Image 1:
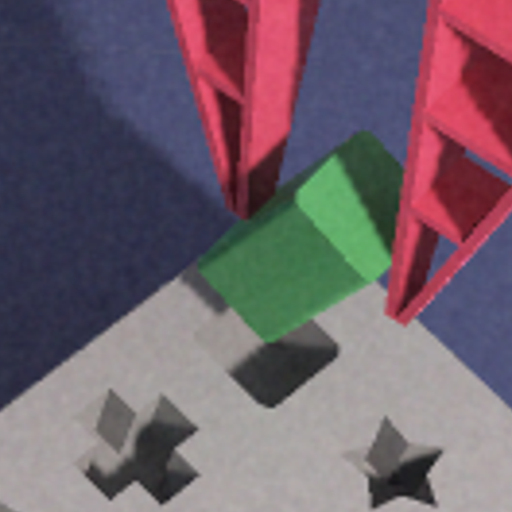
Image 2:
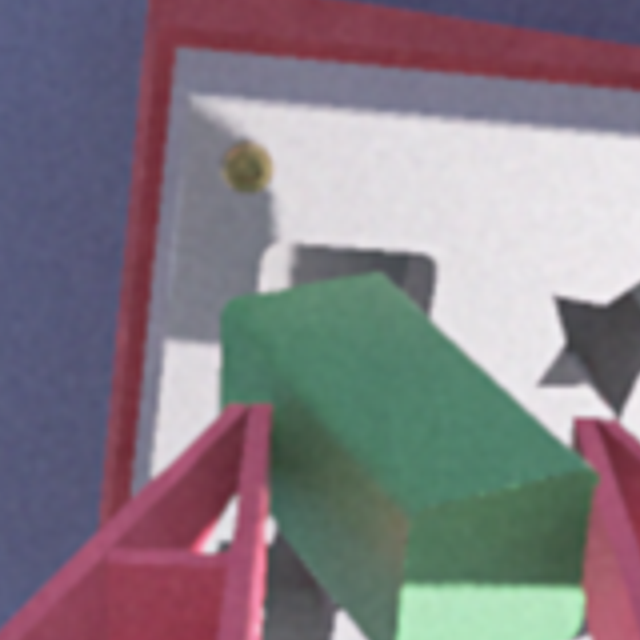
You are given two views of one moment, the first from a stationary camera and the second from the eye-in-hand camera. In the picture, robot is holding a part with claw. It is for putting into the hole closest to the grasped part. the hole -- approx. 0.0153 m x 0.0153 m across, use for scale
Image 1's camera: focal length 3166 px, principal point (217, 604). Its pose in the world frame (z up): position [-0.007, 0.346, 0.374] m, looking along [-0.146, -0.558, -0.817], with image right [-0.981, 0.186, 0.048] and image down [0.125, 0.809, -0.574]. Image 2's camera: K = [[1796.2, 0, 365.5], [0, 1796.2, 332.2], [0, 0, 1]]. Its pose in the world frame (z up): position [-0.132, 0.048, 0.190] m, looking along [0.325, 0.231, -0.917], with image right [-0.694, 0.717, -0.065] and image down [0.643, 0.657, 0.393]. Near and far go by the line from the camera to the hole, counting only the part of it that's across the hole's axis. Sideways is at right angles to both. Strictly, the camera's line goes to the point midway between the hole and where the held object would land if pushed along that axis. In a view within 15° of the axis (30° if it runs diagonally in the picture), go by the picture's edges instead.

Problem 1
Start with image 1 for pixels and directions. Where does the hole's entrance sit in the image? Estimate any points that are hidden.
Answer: (267, 343)

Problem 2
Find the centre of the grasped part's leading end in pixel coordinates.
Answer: (265, 271)

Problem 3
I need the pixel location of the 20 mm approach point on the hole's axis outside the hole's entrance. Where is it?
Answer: (301, 265)

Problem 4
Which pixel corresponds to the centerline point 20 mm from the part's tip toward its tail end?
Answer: (330, 229)

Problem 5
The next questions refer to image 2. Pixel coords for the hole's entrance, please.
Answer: (342, 328)

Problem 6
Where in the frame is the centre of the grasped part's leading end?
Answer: (303, 365)

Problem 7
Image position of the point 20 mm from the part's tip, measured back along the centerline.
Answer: (421, 494)

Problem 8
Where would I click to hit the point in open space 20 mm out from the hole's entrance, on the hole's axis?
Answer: (380, 437)

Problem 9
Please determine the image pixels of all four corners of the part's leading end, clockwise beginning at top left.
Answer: (220, 298), (390, 269), (378, 426), (216, 461)

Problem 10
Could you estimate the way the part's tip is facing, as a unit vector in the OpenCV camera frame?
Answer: [-0.45, -0.45, 0.77]

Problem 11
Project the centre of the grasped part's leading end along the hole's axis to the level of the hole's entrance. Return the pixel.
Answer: (287, 311)

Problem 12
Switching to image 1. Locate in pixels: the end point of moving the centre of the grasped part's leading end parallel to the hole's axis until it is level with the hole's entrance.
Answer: (247, 312)

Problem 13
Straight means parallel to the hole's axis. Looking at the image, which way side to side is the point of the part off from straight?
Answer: Left

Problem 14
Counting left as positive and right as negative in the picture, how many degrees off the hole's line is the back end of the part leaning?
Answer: -16°

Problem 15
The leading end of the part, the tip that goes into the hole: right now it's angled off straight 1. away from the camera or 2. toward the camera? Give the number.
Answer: 1

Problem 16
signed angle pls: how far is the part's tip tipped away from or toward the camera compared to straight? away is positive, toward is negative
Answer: +10°

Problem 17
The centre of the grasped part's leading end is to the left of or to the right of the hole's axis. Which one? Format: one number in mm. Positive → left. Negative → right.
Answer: 4.0

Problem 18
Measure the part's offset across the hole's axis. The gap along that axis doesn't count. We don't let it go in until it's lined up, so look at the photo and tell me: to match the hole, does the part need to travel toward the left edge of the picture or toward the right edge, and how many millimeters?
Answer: Toward the right edge, 4.0 mm

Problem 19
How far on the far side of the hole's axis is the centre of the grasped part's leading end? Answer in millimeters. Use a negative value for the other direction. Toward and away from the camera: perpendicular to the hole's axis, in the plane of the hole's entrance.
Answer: 3.2

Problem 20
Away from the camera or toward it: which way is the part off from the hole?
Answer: away

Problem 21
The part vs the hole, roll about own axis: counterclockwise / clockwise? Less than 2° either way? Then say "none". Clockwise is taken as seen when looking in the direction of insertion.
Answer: counterclockwise

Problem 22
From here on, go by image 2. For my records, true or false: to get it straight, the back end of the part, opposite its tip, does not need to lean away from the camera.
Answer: True

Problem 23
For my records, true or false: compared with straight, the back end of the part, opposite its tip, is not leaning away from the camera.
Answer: False
